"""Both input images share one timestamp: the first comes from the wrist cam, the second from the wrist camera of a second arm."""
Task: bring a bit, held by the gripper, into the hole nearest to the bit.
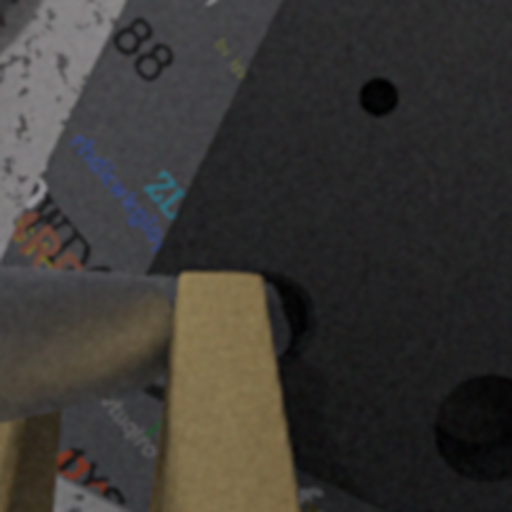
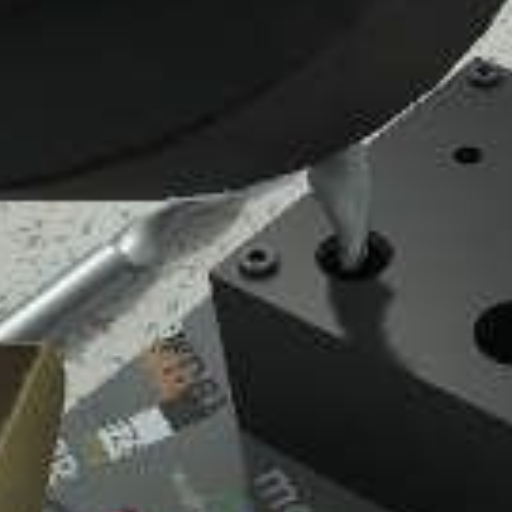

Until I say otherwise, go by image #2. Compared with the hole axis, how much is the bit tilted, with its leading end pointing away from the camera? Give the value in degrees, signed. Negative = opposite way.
-6.5
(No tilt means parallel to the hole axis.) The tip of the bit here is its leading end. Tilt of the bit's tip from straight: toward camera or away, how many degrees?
Toward, 6.5°
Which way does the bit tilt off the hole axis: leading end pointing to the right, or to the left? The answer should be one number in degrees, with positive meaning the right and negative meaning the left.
4.4
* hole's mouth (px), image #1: [267, 319]
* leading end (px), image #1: [266, 320]
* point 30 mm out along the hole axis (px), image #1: [239, 351]
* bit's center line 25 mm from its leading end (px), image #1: [219, 324]
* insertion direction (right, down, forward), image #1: [0.02, 0.00, 1.00]
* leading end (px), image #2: [354, 251]
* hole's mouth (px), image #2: [354, 255]
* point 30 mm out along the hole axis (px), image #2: [340, 98]
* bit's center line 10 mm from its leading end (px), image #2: [344, 199]
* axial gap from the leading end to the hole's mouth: 1 mm
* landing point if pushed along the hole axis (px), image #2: [354, 255]
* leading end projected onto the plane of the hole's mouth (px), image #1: [266, 319]
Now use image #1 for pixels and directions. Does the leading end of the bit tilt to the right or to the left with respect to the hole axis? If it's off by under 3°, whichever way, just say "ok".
right
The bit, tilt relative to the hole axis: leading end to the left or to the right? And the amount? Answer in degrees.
6.0° right
